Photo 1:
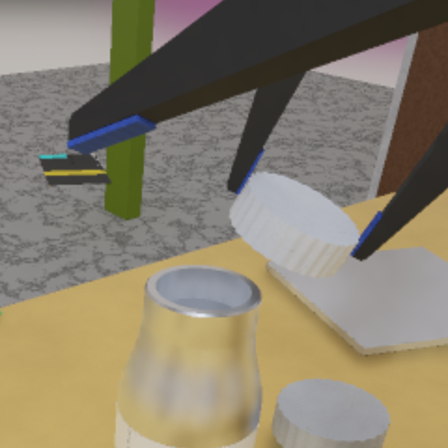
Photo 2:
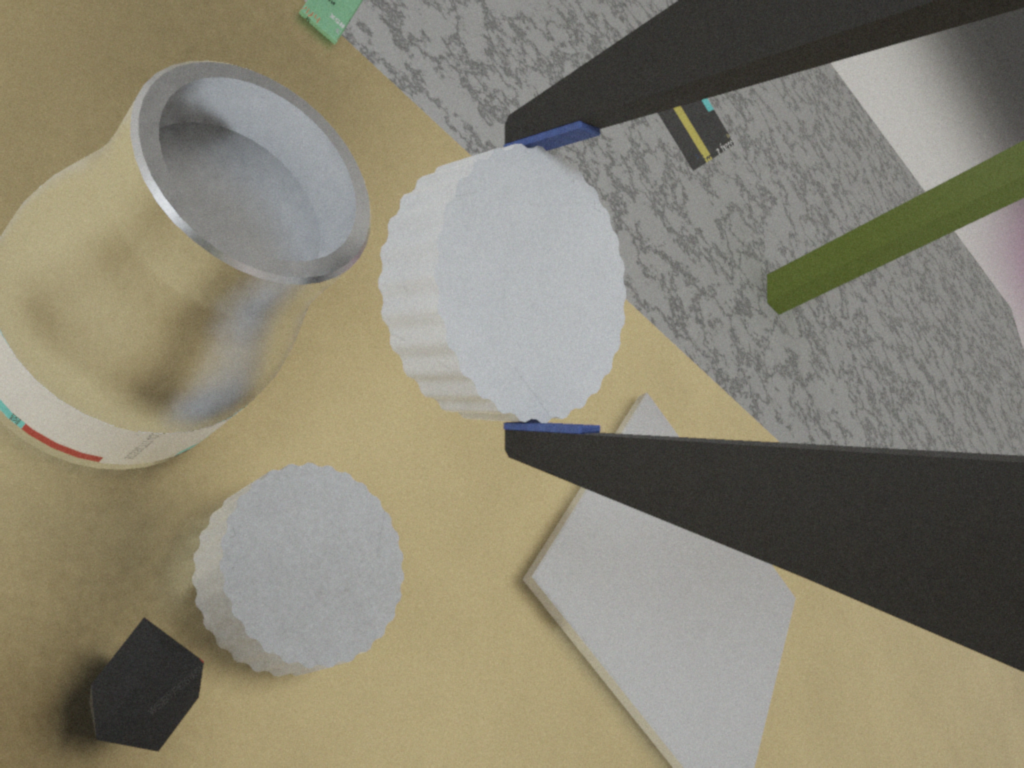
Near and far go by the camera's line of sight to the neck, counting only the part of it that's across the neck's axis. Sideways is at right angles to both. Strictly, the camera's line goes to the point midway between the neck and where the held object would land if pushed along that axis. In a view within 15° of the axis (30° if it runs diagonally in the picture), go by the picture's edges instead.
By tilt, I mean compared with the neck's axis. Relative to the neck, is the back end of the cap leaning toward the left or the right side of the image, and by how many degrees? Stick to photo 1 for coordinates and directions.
Toward the right side, 21.5 degrees

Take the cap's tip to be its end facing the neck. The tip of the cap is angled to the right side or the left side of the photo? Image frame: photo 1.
It is angled to the left side.

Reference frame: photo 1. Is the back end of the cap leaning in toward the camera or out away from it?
toward

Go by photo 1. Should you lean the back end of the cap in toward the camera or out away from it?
away

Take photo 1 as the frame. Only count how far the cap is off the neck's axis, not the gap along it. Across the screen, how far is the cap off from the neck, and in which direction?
26.9 mm to the right

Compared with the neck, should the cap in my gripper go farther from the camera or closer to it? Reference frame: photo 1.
It should go closer to the camera.

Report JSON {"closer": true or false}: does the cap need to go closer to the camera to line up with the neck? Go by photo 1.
{"closer": true}

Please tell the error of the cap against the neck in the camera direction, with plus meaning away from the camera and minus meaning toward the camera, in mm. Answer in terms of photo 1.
+33.7 mm
